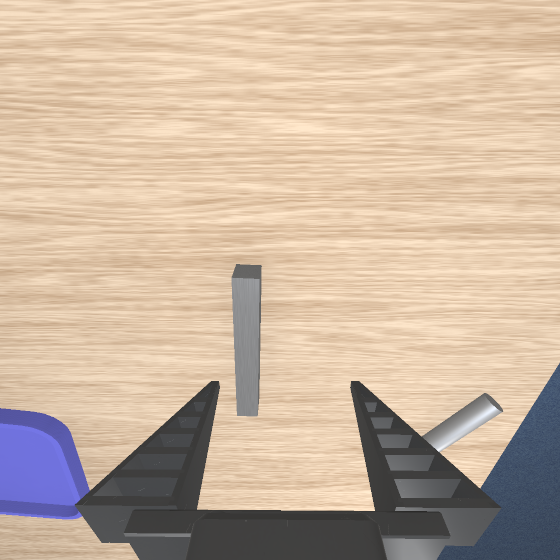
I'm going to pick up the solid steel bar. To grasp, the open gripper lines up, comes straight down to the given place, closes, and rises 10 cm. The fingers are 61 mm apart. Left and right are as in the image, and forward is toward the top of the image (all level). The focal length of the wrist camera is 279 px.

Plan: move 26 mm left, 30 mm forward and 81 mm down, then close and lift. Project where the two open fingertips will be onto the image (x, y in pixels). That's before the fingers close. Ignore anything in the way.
(200, 256) and (291, 255)

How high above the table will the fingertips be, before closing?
10 mm

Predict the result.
The fingers miss it, and close on air.

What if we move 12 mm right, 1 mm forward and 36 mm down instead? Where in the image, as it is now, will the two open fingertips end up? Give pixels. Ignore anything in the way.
(253, 333) and (359, 333)

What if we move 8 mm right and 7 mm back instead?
(237, 395) and (365, 395)

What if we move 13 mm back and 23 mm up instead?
(211, 449) and (358, 450)

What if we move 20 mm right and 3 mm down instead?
(263, 379) and (392, 379)
